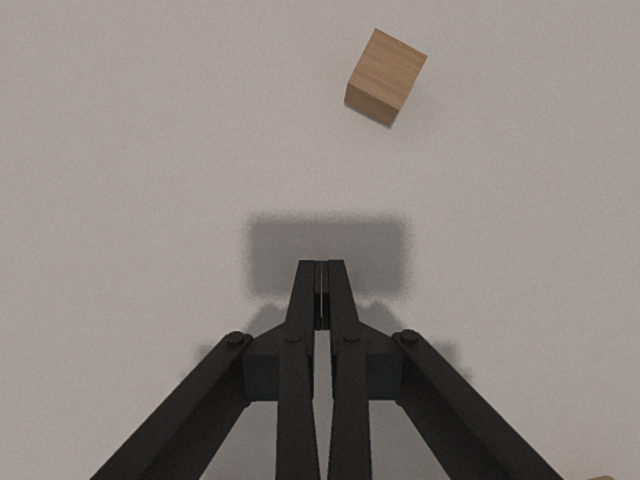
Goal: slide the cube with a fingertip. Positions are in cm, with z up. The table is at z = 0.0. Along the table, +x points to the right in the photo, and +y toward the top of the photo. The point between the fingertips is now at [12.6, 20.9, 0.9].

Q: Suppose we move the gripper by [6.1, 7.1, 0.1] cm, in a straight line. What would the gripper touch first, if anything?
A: Nothing

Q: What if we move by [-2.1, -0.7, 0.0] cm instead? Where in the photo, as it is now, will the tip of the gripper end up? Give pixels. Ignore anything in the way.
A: [270, 294]

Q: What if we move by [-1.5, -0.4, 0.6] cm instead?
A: [283, 290]
